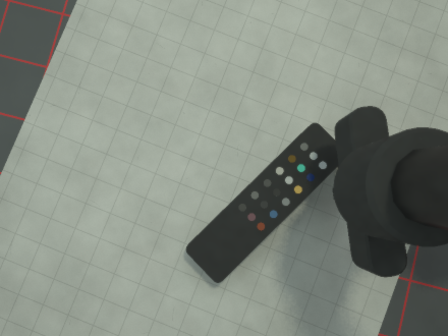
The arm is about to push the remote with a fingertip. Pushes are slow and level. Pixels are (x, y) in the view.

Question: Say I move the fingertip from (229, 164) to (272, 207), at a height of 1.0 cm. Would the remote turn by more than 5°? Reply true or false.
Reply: false
